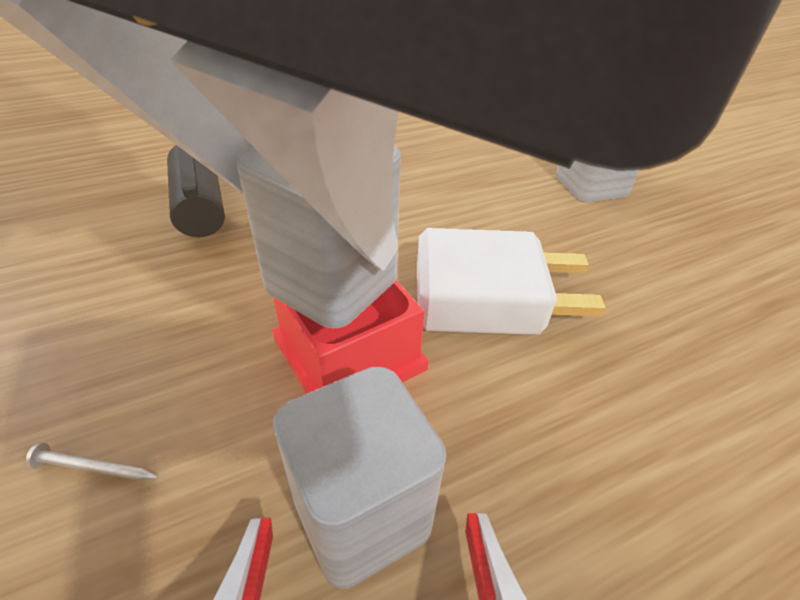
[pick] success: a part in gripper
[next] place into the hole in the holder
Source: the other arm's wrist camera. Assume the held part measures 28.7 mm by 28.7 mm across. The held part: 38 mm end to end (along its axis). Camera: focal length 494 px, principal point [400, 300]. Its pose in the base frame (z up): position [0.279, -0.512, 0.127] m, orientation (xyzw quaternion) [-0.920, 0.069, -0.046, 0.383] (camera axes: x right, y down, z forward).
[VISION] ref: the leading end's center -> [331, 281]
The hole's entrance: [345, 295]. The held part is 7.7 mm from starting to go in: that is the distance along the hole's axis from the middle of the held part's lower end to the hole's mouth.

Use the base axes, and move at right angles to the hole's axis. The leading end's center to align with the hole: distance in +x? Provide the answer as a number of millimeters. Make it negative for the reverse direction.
3.6
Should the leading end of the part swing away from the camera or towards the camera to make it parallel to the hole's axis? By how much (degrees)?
0°
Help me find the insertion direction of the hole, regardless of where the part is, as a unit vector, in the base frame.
[0.00, 0.00, -1.00]
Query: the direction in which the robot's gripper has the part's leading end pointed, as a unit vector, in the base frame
[0.00, 0.00, -1.00]
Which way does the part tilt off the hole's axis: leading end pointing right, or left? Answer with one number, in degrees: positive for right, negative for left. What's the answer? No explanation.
0
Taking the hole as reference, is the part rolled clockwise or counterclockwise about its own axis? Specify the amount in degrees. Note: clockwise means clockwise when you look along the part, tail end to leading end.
counterclockwise, 22°
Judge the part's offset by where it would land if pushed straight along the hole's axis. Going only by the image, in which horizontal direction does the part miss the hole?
Leftward
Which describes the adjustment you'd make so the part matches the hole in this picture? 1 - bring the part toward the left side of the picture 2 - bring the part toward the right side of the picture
2
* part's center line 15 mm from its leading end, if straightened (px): [327, 238]
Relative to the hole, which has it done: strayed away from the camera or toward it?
toward
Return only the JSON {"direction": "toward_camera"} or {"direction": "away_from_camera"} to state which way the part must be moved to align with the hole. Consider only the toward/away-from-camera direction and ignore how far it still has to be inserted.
{"direction": "away_from_camera"}
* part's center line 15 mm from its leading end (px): [327, 238]
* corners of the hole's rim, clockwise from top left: [276, 283], [364, 251], [417, 308], [321, 350]
